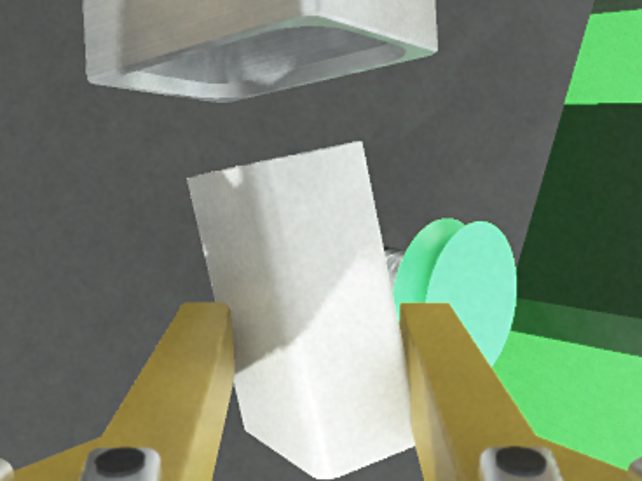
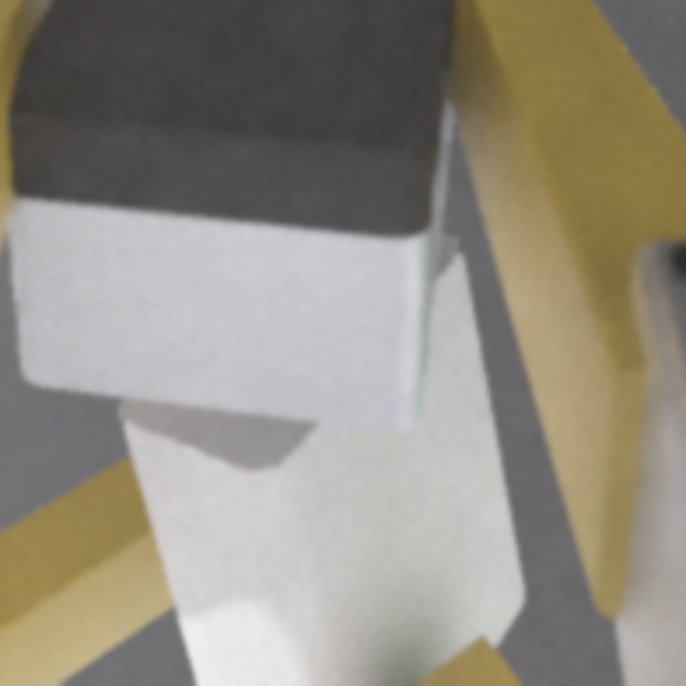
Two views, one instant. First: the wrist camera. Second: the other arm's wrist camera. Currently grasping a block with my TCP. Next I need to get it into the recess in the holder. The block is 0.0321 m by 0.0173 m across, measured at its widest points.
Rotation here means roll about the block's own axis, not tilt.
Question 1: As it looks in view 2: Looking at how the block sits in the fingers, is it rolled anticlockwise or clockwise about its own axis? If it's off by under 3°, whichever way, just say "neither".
anticlockwise
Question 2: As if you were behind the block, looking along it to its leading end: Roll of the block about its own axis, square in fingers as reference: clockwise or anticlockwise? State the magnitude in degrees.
25° clockwise
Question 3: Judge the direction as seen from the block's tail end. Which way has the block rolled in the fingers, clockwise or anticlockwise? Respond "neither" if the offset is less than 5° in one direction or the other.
clockwise
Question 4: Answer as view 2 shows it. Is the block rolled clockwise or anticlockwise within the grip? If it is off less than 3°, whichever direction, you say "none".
anticlockwise
